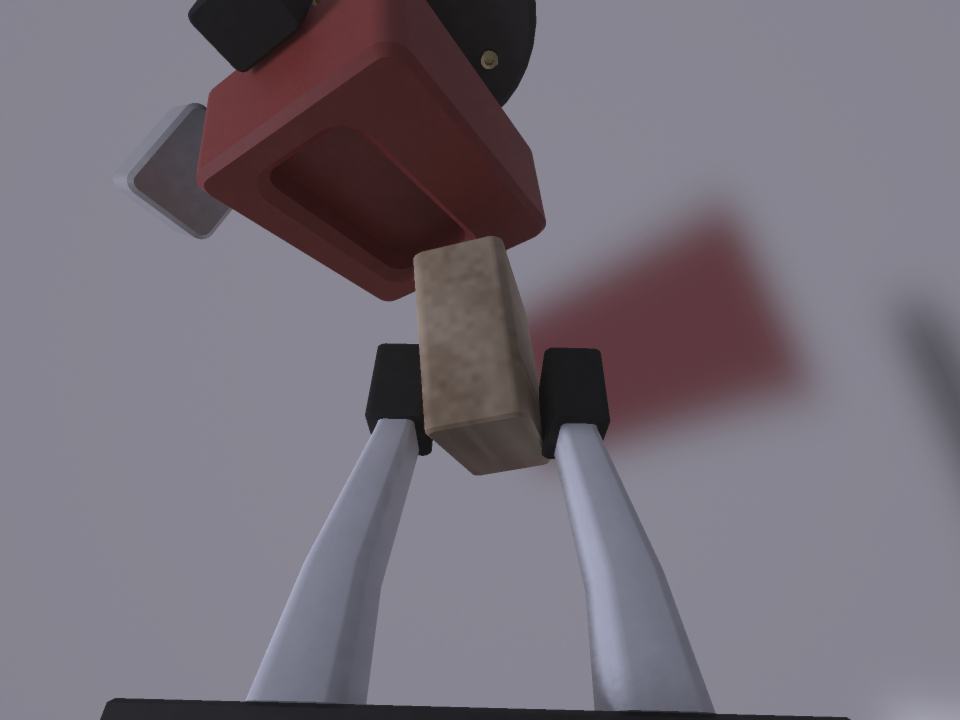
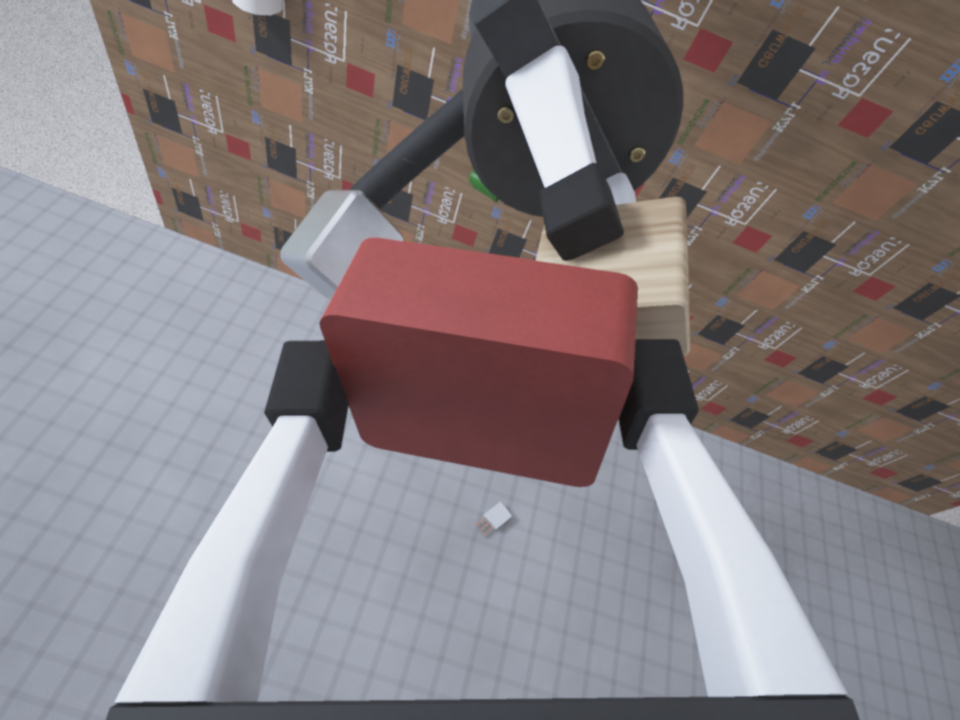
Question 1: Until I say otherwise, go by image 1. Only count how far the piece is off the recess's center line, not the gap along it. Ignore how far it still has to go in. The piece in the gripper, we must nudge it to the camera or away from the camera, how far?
To the camera, 15 mm.
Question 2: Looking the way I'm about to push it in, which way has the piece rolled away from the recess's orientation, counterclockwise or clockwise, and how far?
Clockwise, 18°.
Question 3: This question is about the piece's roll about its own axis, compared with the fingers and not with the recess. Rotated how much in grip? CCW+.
+13°
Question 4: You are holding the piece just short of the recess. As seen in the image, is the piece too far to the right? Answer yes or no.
Yes
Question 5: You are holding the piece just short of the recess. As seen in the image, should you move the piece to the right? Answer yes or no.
No
